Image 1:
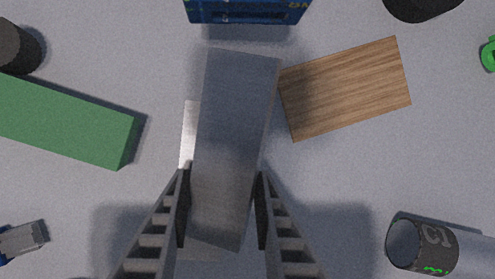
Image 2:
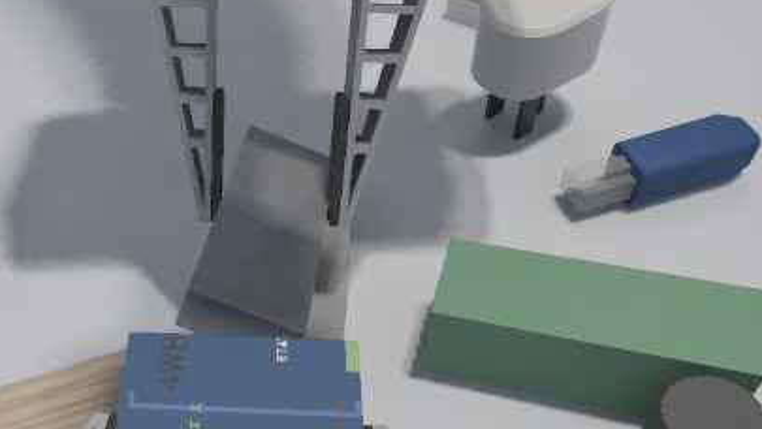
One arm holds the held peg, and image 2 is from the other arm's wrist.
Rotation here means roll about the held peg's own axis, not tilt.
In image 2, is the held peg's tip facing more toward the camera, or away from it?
Toward

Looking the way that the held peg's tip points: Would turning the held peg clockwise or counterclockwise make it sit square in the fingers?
Clockwise
